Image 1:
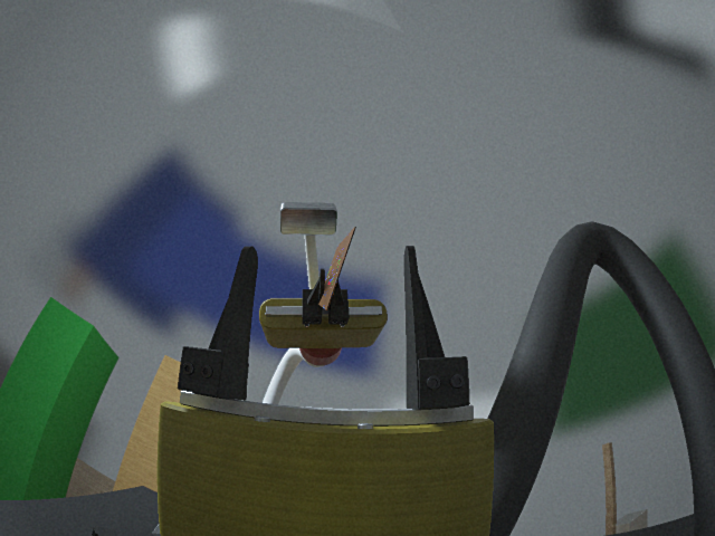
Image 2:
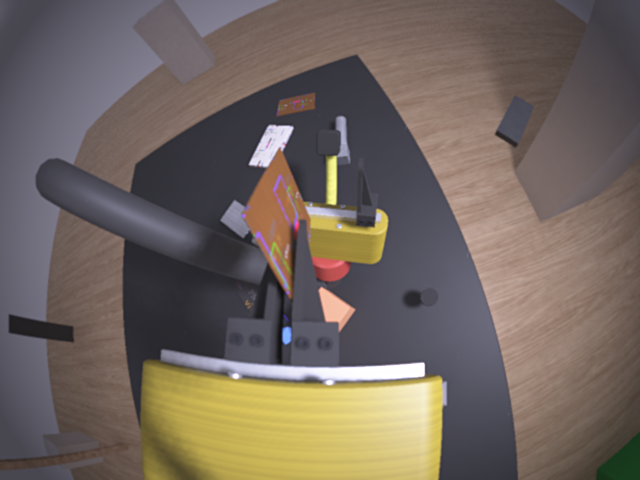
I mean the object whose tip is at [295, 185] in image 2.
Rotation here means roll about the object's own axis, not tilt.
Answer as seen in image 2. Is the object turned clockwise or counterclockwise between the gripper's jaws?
Counterclockwise
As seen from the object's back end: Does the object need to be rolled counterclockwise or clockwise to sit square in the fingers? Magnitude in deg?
Clockwise, 19 degrees
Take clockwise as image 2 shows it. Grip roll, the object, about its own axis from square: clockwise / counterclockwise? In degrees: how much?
Counterclockwise, 19 degrees
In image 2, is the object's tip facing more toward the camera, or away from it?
Away
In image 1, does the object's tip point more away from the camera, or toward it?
Toward
